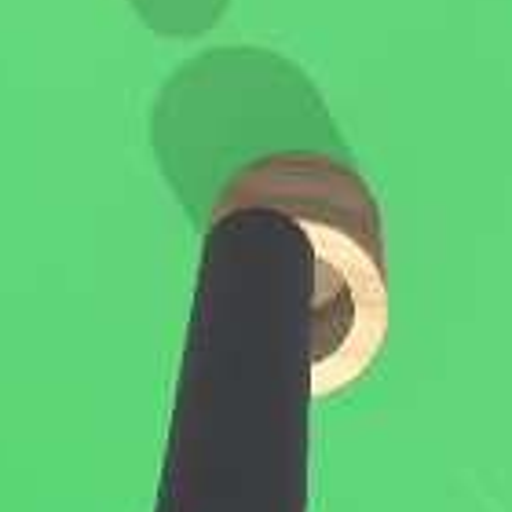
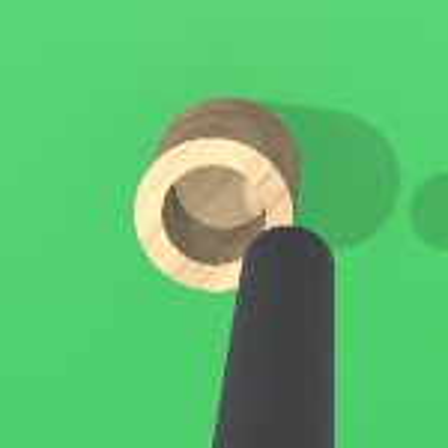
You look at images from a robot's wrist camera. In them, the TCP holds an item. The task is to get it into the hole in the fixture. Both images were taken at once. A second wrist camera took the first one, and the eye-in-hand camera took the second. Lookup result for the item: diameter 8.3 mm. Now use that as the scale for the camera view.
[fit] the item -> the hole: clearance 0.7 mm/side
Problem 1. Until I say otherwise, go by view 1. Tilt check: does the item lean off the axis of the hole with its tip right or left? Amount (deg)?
0°

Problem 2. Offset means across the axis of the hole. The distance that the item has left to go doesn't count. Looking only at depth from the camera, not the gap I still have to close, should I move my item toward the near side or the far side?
Toward the far side.

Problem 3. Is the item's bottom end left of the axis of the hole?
yes

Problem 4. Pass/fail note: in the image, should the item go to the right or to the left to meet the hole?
To the right
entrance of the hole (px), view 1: (291, 309)
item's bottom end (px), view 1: (257, 261)
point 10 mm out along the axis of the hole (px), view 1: (289, 361)
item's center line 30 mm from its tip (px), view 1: (239, 428)
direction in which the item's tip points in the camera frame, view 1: [0.01, -0.25, 0.97]
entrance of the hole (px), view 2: (213, 215)
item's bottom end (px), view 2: (288, 269)
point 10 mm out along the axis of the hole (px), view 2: (204, 247)
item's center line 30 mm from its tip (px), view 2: (277, 400)
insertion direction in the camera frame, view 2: [0.02, -0.25, 0.97]
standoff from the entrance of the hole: 8.9 mm
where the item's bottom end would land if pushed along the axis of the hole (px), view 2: (292, 240)
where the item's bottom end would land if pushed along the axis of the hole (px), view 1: (261, 220)

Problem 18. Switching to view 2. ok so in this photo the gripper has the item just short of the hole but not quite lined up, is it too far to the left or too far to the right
too far to the right

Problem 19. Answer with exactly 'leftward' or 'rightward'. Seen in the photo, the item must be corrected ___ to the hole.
leftward

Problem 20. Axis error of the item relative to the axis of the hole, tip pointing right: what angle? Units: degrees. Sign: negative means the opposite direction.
-1
